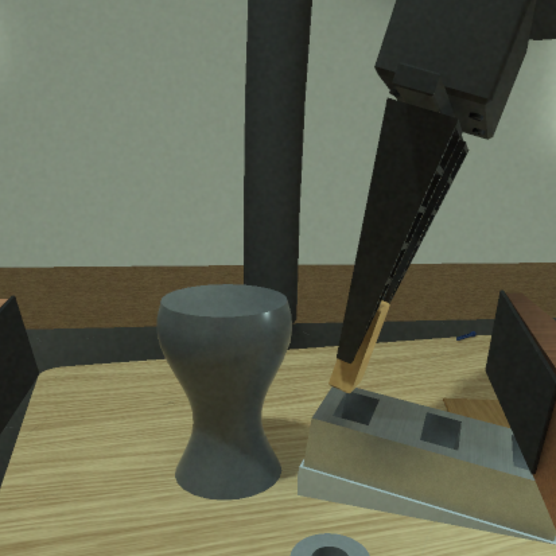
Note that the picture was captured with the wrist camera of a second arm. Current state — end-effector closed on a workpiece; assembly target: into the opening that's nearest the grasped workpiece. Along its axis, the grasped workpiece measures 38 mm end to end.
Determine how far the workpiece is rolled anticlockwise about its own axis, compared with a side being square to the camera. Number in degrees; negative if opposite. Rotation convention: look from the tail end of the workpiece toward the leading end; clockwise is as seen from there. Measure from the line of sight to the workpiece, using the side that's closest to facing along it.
-8
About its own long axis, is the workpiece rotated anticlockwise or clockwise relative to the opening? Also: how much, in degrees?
clockwise, 3 deg
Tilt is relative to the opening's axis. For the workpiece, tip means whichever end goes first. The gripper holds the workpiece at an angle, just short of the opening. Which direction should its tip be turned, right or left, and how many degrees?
Right, 8 degrees
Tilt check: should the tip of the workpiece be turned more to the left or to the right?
right
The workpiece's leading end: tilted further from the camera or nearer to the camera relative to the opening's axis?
nearer
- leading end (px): (345, 383)
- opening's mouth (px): (357, 407)
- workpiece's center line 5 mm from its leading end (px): (348, 373)
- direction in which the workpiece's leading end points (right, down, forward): [-0.30, 0.91, 0.30]
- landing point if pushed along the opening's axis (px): (340, 404)
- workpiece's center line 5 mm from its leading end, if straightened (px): (347, 373)
